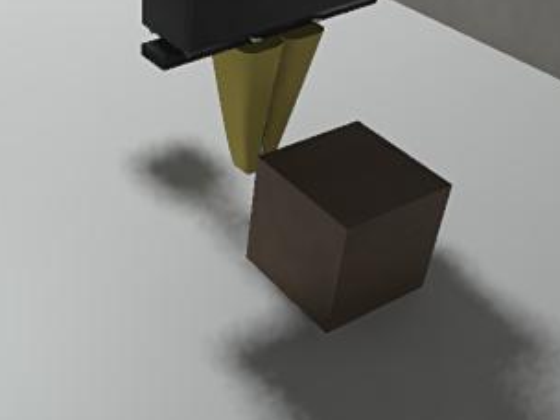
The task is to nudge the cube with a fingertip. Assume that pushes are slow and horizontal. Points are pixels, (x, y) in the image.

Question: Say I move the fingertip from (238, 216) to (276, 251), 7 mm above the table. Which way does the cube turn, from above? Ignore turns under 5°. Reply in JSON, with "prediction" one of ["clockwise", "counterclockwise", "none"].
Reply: {"prediction": "counterclockwise"}
